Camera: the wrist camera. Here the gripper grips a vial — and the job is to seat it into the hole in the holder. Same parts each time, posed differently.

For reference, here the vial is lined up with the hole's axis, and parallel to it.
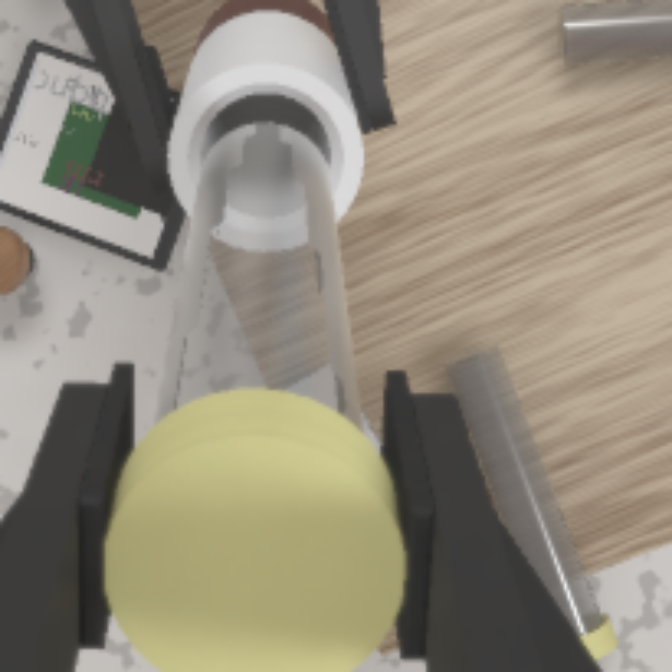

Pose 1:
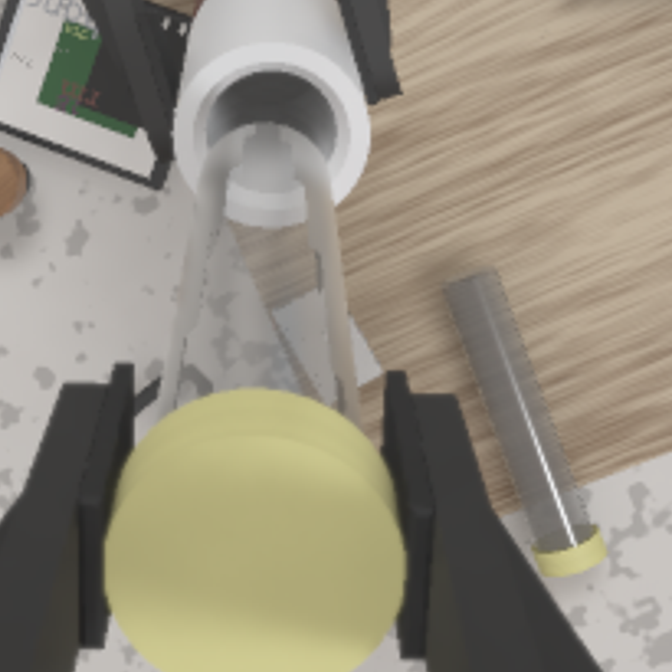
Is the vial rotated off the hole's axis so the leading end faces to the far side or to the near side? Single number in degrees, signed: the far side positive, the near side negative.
5
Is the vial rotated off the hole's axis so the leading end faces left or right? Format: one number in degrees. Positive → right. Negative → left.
0
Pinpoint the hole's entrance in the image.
(271, 137)
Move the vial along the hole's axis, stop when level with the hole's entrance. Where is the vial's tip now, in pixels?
(264, 153)
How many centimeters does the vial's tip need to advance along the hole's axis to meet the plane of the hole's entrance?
1.30 cm

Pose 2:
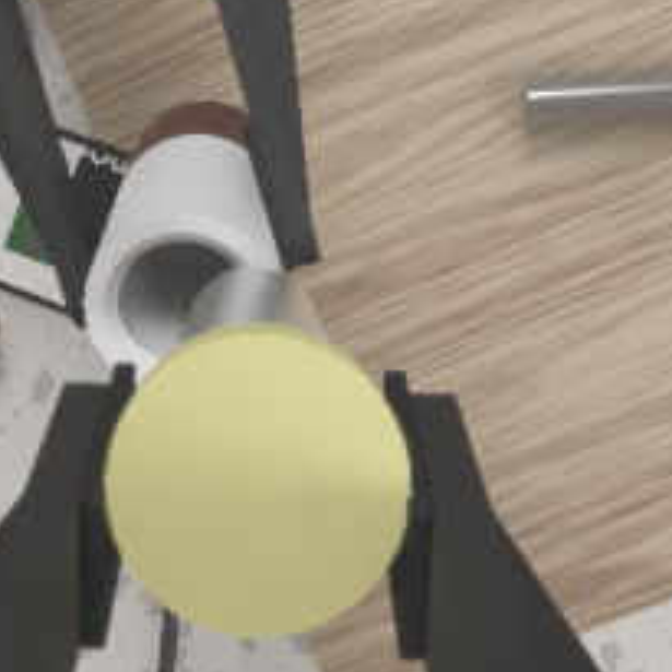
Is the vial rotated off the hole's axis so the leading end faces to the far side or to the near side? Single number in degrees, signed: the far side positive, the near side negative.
16
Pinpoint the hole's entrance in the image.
(182, 307)
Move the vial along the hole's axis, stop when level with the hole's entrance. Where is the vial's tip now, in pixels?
(253, 310)
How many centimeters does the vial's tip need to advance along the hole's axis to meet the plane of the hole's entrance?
0.79 cm

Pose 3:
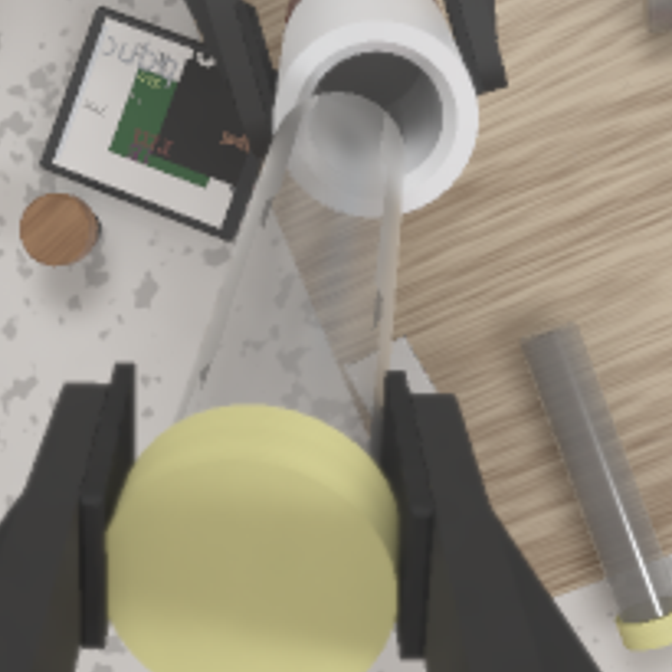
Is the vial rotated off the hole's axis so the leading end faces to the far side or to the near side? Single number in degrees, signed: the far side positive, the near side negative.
-2
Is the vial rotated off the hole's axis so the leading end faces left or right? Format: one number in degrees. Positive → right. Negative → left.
5
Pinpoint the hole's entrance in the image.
(375, 121)
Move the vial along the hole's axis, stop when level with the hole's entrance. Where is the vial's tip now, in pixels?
(337, 139)
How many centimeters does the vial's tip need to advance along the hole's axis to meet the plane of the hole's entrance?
0.80 cm

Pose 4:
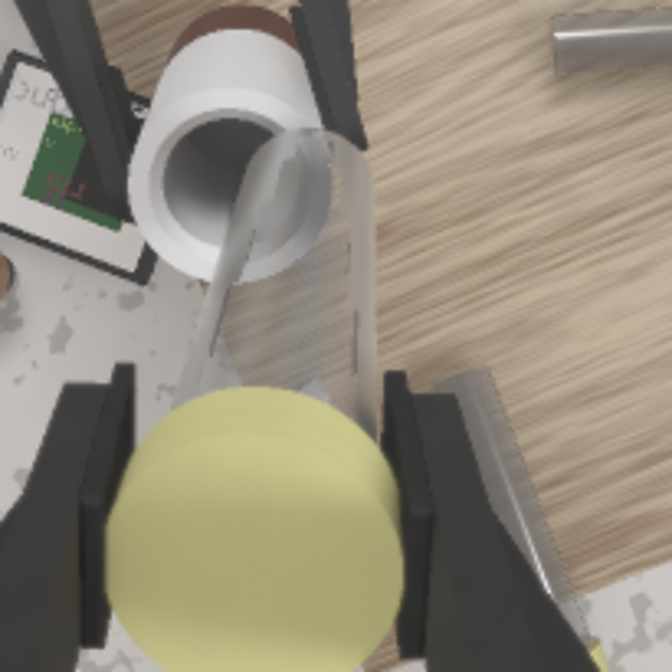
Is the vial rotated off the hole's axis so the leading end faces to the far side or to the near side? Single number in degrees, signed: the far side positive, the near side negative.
0
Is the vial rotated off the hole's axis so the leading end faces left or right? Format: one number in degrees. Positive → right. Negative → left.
4
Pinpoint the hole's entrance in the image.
(230, 187)
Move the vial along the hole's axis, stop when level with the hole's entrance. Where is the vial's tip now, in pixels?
(308, 183)
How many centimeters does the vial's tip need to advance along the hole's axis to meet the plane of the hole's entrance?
0.33 cm

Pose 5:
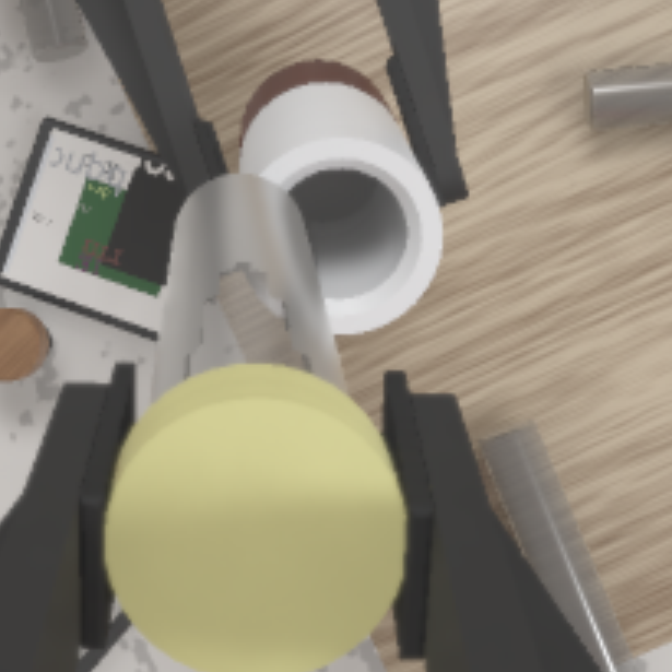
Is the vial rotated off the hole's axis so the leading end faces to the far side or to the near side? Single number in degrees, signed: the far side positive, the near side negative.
3
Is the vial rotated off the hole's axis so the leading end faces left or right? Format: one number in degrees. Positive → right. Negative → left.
-1
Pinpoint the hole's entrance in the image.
(339, 238)
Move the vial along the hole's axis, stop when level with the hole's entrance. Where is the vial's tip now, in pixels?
(239, 235)
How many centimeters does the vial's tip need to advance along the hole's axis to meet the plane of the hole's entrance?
0.06 cm
